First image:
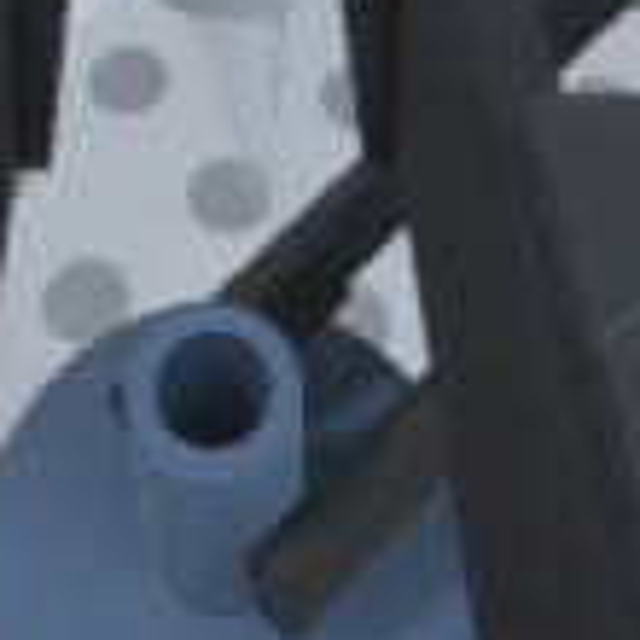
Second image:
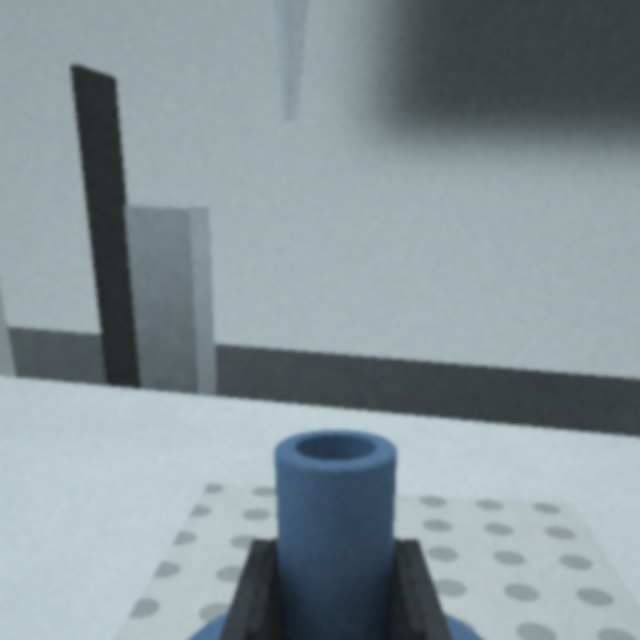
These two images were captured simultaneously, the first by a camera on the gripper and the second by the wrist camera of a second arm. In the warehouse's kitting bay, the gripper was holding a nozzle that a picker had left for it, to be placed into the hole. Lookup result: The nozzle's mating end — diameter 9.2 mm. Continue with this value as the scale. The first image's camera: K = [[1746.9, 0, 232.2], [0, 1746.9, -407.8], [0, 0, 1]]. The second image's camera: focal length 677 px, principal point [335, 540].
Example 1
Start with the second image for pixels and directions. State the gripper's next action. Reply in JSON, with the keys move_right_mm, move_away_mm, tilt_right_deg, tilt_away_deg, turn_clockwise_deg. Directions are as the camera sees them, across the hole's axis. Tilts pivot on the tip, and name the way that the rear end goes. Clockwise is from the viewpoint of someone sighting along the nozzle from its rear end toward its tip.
{"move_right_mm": 5.5, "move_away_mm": 3.0, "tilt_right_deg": -2, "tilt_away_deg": -2, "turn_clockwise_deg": 0}
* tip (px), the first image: [261, 198]
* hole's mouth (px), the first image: [212, 388]
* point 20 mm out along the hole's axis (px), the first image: [204, 295]
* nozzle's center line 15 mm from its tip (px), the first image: [249, 104]
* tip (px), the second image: [289, 119]
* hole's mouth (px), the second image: [335, 447]
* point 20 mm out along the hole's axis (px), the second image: [335, 305]
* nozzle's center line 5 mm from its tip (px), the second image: [289, 68]
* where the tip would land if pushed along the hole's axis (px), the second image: [298, 454]
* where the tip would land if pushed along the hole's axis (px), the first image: [270, 406]
